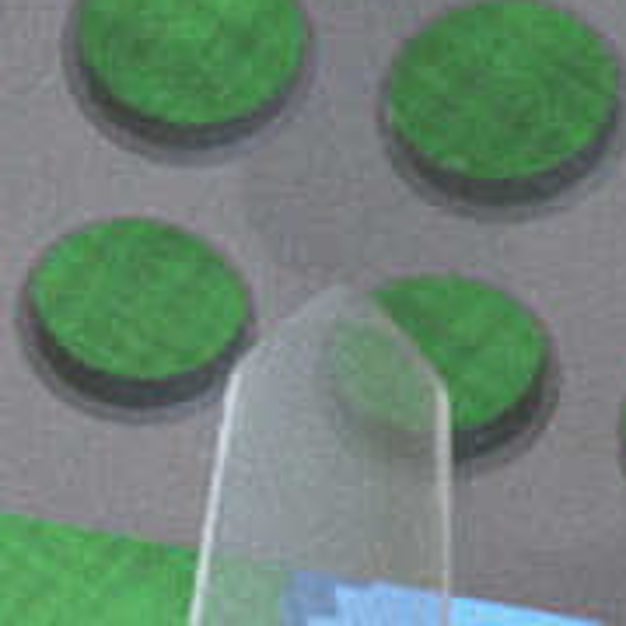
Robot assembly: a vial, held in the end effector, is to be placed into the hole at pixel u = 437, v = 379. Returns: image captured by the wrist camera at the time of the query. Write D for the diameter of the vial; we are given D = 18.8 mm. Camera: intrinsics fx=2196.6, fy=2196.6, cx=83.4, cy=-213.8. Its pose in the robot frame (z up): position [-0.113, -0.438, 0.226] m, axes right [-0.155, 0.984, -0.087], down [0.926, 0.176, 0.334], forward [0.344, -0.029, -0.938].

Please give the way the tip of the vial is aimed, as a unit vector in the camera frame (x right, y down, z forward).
[0.15, -0.33, 0.93]
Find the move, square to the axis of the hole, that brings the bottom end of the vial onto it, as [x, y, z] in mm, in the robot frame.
[9.3, 10.7, 0.0]
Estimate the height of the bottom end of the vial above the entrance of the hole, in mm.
5
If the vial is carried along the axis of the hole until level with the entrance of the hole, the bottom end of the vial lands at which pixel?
[344, 274]
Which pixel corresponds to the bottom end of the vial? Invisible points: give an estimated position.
[346, 305]
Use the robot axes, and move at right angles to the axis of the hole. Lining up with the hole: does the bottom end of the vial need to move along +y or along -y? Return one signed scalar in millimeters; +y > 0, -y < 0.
11
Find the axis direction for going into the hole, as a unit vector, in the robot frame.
[0.00, 0.00, -1.00]
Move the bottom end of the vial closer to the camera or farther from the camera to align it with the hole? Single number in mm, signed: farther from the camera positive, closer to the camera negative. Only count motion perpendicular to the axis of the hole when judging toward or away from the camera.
12
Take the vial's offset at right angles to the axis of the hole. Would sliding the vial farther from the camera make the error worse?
No
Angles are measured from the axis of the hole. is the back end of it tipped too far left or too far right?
left
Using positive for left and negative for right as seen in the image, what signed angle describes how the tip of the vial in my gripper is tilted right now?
-4°
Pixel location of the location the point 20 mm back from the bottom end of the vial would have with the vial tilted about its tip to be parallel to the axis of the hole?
[352, 440]
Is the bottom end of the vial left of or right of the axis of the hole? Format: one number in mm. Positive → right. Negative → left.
-8
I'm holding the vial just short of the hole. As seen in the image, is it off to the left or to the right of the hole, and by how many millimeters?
To the left, 8 mm
